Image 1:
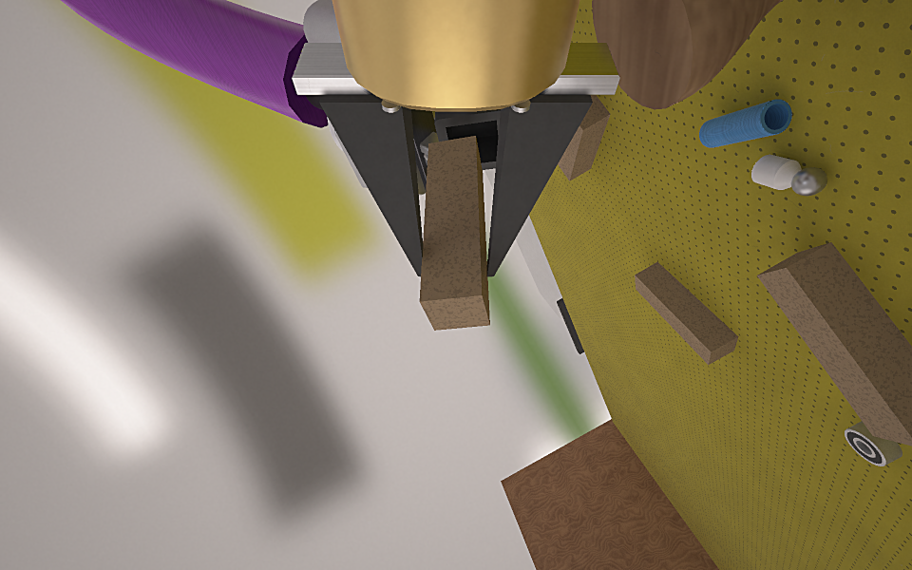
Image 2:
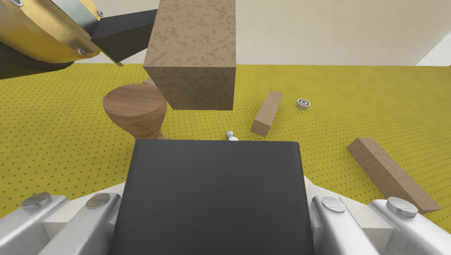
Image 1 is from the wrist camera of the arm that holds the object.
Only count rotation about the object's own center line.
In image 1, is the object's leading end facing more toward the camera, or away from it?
Away
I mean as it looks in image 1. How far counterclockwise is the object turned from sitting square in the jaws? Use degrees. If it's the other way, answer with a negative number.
11
